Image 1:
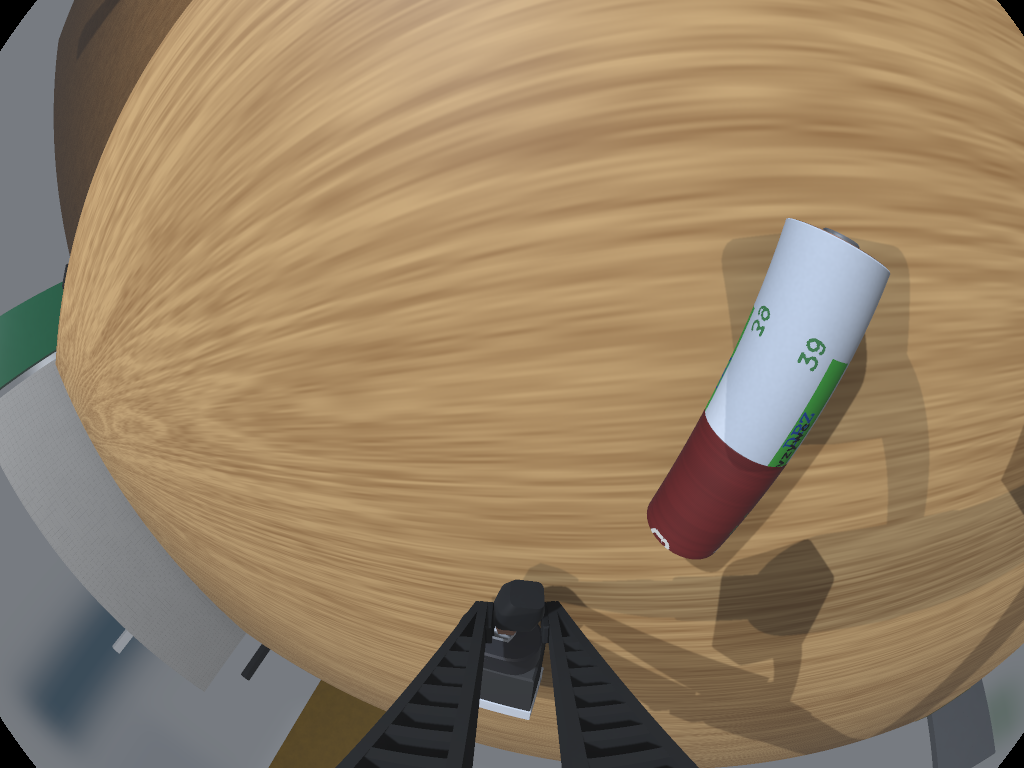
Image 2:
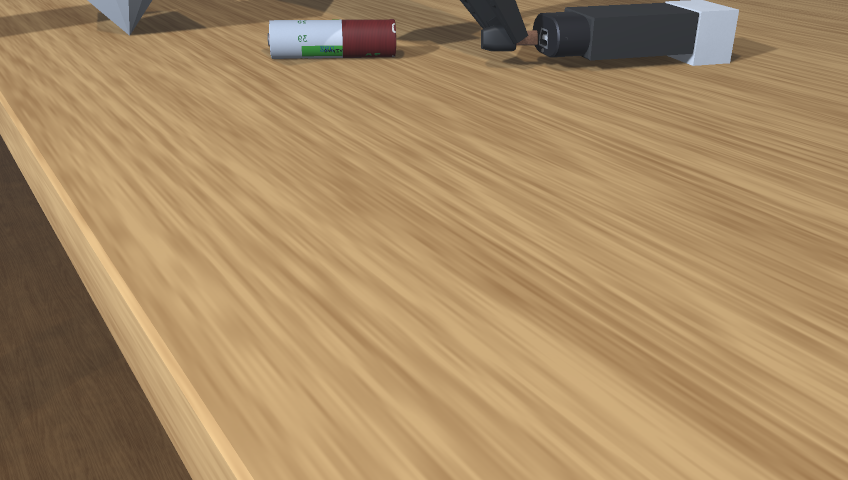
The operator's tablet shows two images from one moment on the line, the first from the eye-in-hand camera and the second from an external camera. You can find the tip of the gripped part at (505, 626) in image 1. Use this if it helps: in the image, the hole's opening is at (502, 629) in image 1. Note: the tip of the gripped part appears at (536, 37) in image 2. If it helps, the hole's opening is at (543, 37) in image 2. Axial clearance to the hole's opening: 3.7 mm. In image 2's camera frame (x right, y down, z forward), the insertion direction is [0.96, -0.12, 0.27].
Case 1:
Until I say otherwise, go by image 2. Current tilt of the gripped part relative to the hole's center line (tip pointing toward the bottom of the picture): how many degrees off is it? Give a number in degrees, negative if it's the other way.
2.2
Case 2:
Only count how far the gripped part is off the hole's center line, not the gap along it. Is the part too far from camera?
Yes
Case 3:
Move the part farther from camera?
No
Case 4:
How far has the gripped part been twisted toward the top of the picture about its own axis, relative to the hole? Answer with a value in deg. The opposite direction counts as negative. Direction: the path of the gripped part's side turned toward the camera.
15.7
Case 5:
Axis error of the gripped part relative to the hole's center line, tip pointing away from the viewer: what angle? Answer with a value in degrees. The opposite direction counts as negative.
-14.5
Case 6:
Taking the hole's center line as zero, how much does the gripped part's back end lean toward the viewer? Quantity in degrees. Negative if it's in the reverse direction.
-14.5
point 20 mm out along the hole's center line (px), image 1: (501, 606)
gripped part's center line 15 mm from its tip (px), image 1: (515, 611)
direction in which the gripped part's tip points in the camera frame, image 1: [-0.25, 0.82, 0.52]
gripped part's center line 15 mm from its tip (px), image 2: (508, 38)
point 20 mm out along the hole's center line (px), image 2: (509, 39)
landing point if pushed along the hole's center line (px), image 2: (542, 37)
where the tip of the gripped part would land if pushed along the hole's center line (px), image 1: (506, 630)
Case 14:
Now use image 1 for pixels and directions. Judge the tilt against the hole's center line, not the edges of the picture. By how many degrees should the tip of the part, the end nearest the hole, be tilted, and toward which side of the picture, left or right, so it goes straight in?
14.0° to the right
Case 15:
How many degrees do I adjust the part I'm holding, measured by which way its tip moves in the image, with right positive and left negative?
14.0°
